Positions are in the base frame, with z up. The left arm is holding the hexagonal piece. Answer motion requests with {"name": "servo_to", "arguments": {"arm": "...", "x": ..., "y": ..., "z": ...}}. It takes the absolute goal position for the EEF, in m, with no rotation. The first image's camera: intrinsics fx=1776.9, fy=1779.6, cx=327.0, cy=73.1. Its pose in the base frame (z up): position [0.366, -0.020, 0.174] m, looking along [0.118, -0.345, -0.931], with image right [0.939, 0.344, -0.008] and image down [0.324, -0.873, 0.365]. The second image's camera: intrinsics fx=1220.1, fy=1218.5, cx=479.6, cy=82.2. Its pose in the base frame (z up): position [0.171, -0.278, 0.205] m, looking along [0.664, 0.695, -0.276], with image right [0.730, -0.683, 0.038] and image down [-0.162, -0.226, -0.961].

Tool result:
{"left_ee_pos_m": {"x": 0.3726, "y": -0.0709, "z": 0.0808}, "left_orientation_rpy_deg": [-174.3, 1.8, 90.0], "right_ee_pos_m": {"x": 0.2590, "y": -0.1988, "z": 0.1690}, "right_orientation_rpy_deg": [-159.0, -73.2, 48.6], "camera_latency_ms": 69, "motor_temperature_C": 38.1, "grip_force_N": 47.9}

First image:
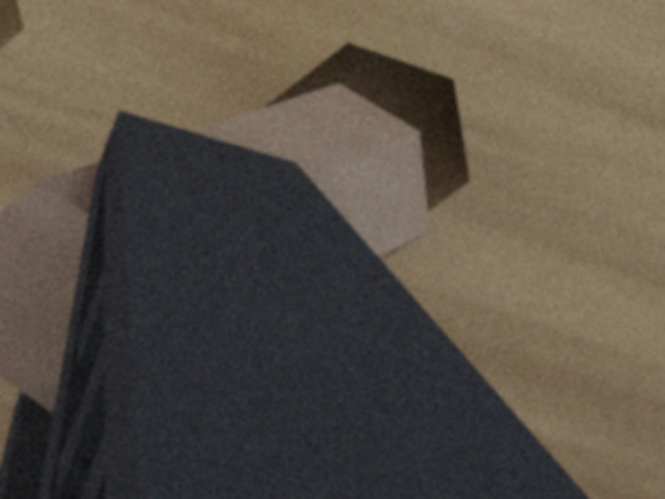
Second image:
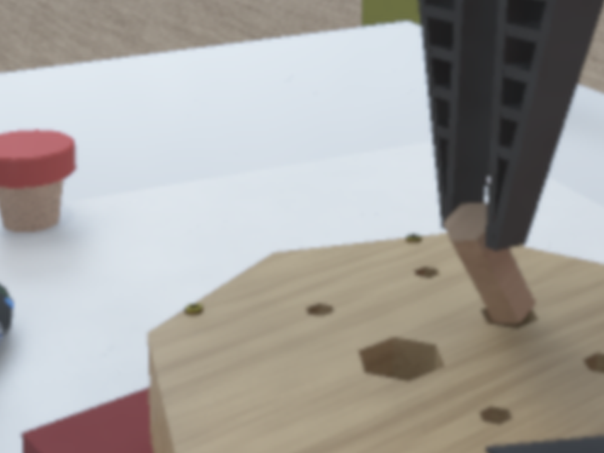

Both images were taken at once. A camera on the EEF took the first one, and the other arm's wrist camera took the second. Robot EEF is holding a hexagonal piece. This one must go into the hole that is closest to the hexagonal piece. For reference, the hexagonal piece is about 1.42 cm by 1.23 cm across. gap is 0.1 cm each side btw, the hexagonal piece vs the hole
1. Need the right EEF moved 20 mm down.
{"name": "servo_to", "arguments": {"arm": "right", "x": 0.2590, "y": -0.1988, "z": 0.1490}}
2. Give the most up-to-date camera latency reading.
69 ms
